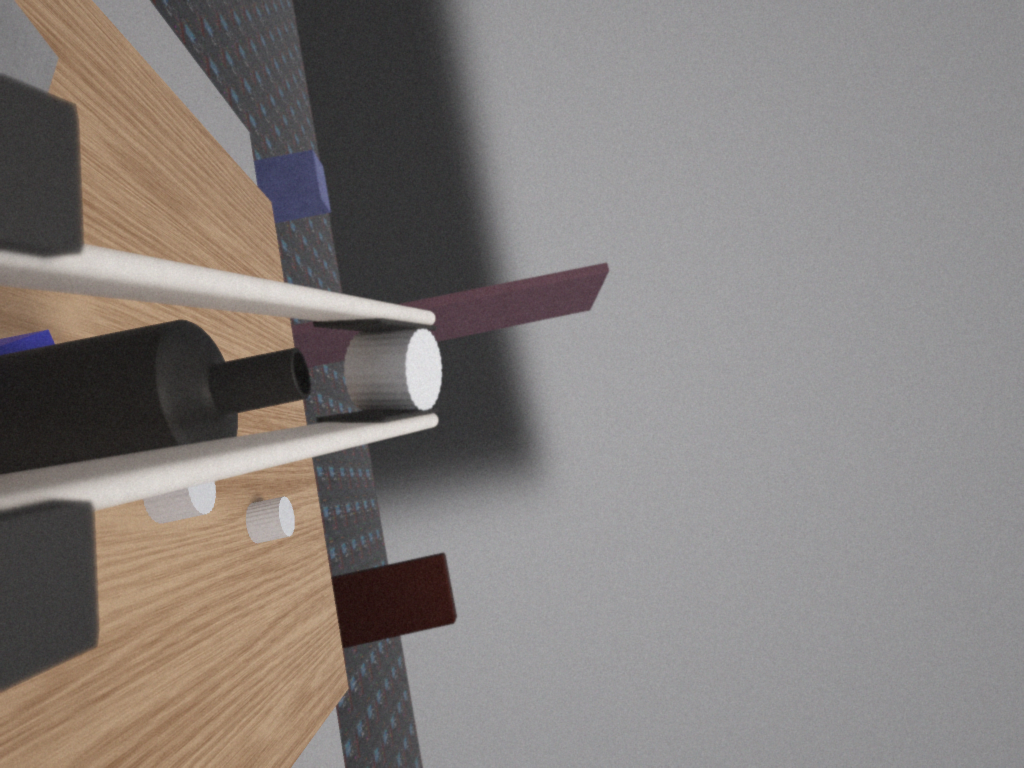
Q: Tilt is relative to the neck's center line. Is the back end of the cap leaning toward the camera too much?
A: Yes
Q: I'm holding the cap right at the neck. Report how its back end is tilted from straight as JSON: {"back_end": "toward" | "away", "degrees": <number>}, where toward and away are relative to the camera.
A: {"back_end": "toward", "degrees": 20}
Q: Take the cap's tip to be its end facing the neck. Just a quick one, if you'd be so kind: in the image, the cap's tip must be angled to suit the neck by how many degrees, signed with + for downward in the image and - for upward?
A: +9°
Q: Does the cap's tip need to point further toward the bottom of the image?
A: Yes
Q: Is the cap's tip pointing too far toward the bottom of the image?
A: No
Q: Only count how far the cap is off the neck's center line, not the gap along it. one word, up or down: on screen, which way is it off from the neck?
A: down
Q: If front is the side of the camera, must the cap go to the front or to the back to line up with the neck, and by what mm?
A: To the front, 6.1 mm.
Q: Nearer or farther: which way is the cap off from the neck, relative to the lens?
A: Farther
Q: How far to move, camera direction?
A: 6.1 mm toward the camera.
